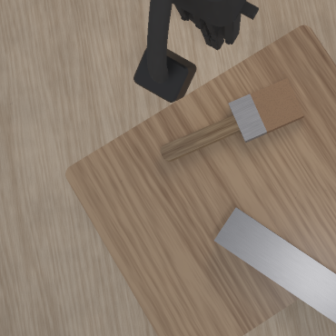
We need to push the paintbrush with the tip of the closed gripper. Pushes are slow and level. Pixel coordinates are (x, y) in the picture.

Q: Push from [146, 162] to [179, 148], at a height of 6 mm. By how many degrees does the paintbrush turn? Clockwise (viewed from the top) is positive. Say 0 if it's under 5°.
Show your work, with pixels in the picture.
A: In the picture, it goes mostly right.
The center of mass is at [241, 121].
The push's line passes through the center of mass.
Pushing right, through the center of mass, slides it with almost no turn.
Answer: 0
